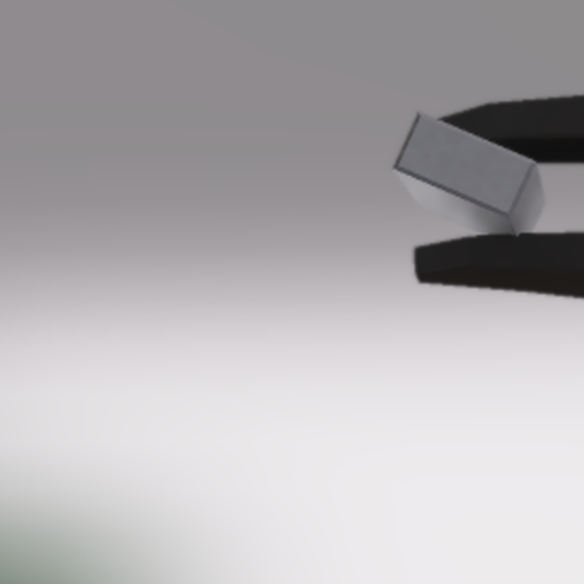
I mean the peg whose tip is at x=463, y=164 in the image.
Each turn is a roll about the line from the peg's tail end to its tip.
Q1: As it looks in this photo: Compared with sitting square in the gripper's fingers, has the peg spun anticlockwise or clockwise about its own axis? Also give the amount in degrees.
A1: clockwise, 26°
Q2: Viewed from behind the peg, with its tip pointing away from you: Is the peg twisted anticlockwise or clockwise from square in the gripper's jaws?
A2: anticlockwise
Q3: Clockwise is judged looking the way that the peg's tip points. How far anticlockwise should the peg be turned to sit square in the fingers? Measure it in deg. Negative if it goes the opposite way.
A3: -26
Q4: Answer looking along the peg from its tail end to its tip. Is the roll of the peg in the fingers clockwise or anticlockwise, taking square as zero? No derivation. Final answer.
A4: anticlockwise
